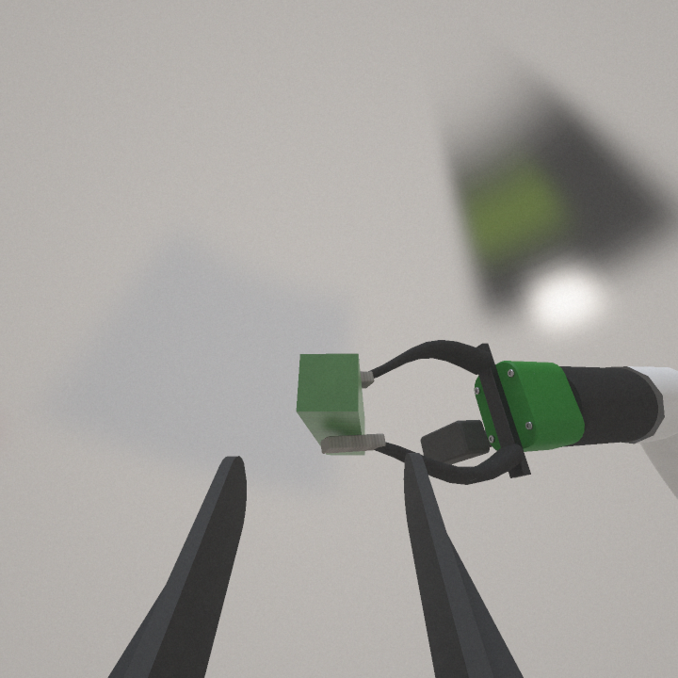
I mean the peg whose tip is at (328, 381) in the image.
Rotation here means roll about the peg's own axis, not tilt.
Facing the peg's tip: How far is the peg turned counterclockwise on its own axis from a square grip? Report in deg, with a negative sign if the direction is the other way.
-9
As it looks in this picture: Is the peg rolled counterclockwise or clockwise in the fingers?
Clockwise
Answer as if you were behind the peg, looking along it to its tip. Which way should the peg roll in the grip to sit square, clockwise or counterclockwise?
Clockwise
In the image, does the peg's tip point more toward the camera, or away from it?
Toward
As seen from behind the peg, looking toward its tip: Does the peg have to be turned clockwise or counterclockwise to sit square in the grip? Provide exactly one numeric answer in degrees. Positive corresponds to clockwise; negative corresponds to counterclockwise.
9
